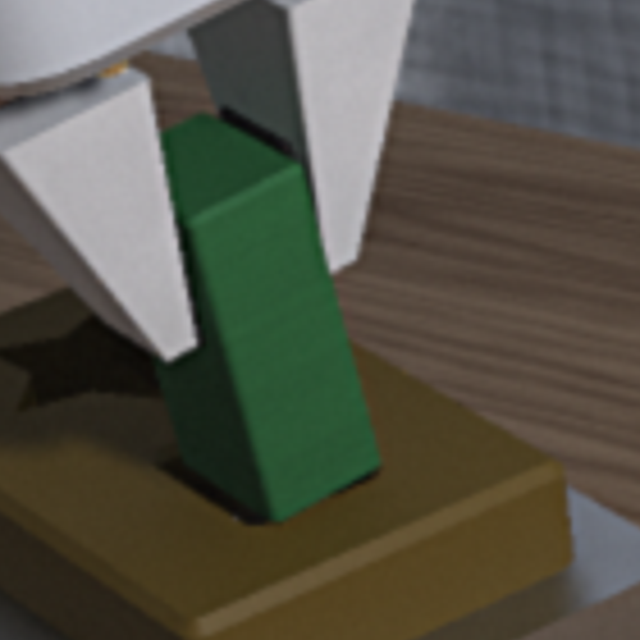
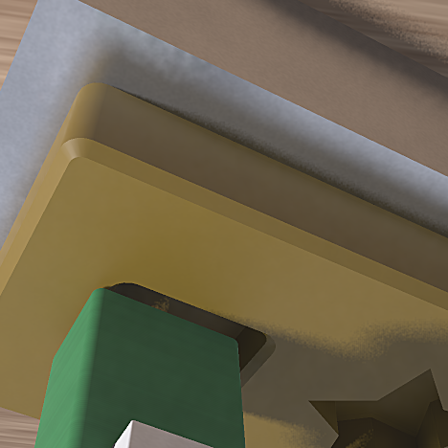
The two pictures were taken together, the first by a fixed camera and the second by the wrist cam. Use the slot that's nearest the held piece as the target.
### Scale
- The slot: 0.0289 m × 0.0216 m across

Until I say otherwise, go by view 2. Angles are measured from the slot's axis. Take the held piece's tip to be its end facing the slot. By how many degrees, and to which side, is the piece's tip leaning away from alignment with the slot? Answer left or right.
2 degrees, left
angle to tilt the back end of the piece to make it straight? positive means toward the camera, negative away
-6°
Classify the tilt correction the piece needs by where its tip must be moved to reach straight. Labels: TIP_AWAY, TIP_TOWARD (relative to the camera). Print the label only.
TIP_TOWARD
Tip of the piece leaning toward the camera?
No
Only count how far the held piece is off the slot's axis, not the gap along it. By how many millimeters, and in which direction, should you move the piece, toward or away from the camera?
1.3 mm away from the camera
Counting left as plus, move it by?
-4.5 mm
